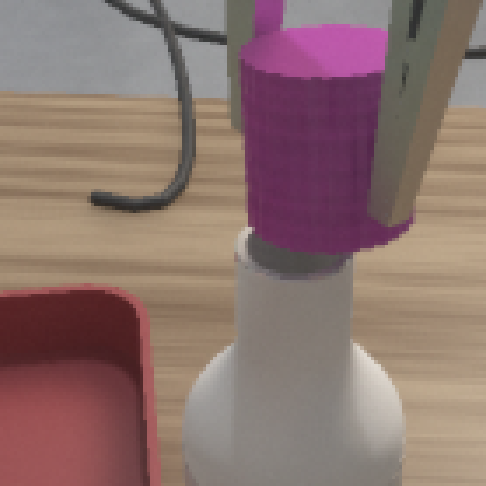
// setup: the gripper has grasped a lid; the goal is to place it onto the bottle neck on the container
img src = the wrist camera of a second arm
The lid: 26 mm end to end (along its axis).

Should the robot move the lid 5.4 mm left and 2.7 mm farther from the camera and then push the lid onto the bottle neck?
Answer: No. Swing the lid's upper end 2.5° right and 9.2° closer to the camera, pivoting on its leading end. Then make that move, and guide it straight on.
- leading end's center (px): (330, 216)
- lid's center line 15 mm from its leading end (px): (328, 121)
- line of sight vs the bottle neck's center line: 53.8°
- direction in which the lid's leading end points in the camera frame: [0.03, 0.93, 0.37]
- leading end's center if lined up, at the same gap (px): (295, 205)
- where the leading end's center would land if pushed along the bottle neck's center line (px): (329, 255)
